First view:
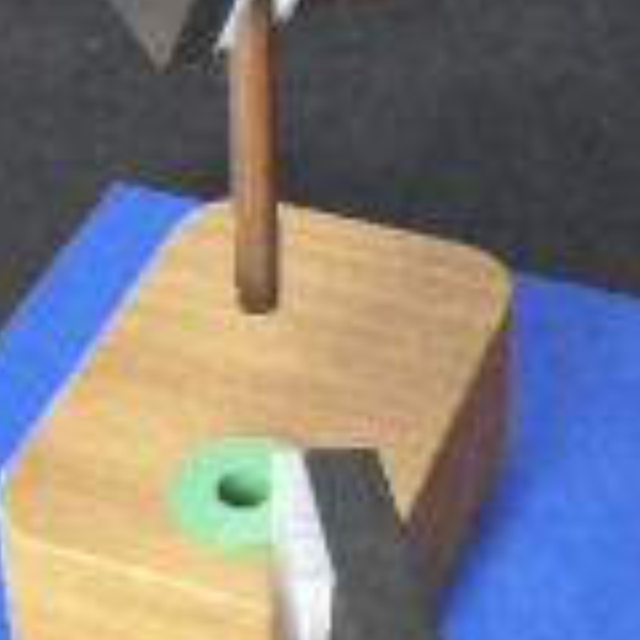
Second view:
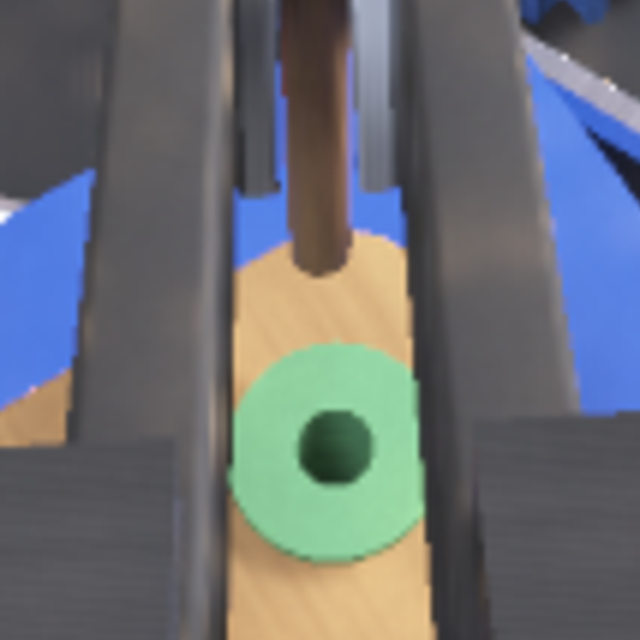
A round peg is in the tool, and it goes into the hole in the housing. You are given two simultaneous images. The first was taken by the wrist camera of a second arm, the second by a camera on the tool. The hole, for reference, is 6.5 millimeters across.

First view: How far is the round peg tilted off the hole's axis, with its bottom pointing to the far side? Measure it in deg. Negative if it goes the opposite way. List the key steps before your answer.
Bottom at (258, 301)
30 mm back along its center line: (251, 66)
If it were straight, that would be at (251, 66)
The difference has a component of 0.0 px to the near side
At about 5.48 px/mm, that's 0.0 / 5.48 = 0.0 mm
Its tail end leans asin(0.0 / 30) = 0° that way
Answer: 0

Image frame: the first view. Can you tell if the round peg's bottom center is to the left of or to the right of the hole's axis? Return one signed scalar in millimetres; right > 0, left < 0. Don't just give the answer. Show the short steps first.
Bottom at (258, 301), hole at (243, 489)
Gap along the axis ≈ 29.3 mm
Pushed straight in, it lands at (264, 500)
Its miss has a component of 21.2 px right
Scale that way ≈ 8.69 px/mm
Offset = 21.2 / 8.69 = 2.4 mm
Answer: 2.4
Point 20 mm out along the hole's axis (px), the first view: (238, 357)
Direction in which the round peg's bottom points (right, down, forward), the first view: [0.03, 0.82, 0.58]
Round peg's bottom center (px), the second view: (320, 247)
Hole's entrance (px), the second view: (335, 447)
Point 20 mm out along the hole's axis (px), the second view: (333, 339)
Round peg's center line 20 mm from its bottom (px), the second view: (316, 113)
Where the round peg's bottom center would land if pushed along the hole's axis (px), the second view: (324, 413)
